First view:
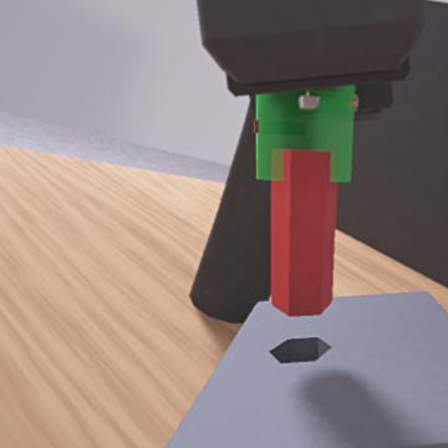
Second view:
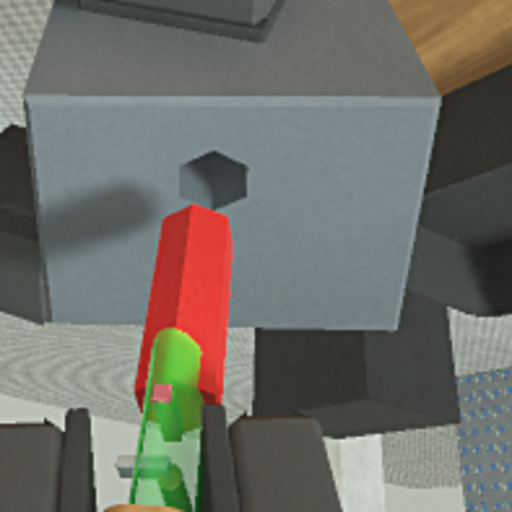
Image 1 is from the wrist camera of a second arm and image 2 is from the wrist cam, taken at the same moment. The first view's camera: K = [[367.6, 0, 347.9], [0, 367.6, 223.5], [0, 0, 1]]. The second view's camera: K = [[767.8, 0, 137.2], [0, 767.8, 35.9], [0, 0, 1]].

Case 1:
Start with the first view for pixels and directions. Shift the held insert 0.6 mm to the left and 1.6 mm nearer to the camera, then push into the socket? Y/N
No. That move goes the wrong way. Tilt the held insert's tail end 5° to the left and 7° further from the camera, pivoting on its leading end. Roll it 9° clockwise, as seen from its tail end. Shift the held insert 0.6 mm to the left and 1.6 mm further from the camera. Then guide it straight in.
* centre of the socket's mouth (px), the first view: [300, 349]
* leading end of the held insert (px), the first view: [302, 304]
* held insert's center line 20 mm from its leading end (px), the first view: [306, 119]
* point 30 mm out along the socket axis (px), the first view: [282, 85]
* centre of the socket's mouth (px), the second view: [213, 181]
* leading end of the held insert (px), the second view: [198, 229]
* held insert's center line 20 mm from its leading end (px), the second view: [172, 447]
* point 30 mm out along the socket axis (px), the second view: [231, 489]
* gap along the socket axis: 5.9 mm
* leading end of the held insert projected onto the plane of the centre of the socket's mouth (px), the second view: [197, 187]
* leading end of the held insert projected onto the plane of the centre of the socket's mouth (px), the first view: [305, 354]
